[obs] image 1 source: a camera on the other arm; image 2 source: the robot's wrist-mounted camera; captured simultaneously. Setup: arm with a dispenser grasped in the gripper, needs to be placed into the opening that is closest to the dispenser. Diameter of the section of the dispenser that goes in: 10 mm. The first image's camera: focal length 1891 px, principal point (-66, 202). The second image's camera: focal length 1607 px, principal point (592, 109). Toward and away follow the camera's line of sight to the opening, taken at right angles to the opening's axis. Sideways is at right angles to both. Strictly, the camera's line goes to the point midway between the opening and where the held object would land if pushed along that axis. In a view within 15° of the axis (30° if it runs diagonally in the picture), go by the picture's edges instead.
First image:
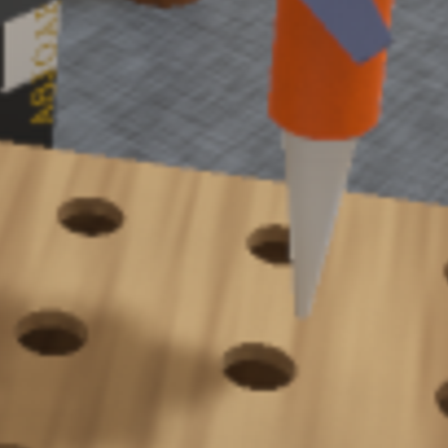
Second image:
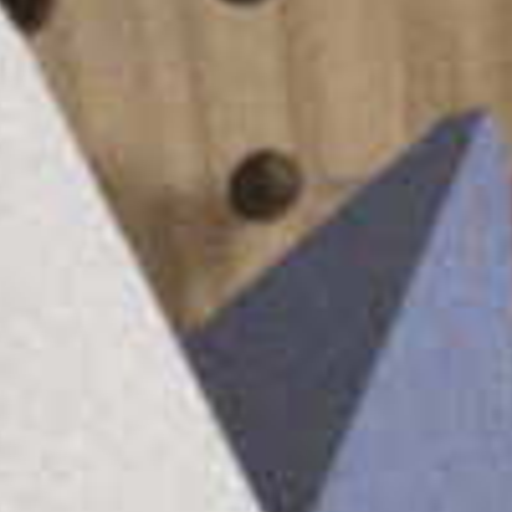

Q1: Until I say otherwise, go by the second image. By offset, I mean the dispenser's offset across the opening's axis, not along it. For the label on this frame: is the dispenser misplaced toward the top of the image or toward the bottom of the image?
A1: Top

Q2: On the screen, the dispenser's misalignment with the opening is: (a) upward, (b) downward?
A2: (a) upward

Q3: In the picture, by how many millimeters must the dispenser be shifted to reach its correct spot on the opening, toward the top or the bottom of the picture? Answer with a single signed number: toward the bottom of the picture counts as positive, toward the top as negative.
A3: +4.0 mm

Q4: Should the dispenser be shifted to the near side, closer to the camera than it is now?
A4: Yes
